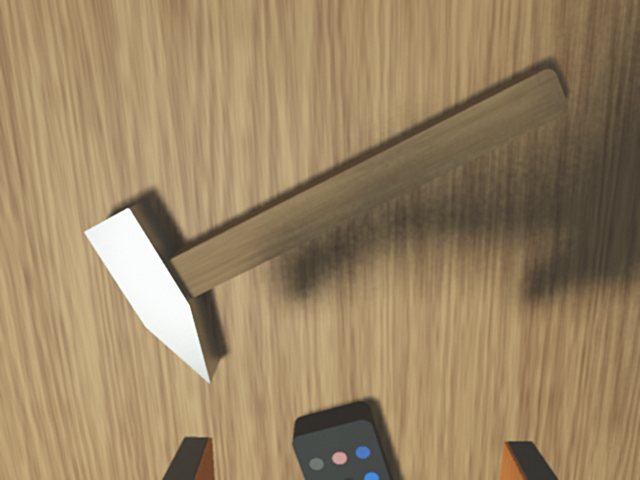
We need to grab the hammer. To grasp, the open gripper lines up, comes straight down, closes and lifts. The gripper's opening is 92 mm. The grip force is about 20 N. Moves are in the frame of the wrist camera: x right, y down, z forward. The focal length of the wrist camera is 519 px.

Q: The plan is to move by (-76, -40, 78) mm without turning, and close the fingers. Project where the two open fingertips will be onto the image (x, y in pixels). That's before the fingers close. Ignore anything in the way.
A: (87, 303) and (281, 305)

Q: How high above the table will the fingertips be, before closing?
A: 10 mm

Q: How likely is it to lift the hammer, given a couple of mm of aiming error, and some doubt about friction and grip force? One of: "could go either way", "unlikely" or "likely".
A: likely

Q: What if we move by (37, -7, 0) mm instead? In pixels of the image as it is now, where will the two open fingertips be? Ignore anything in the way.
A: (330, 436) and (618, 440)
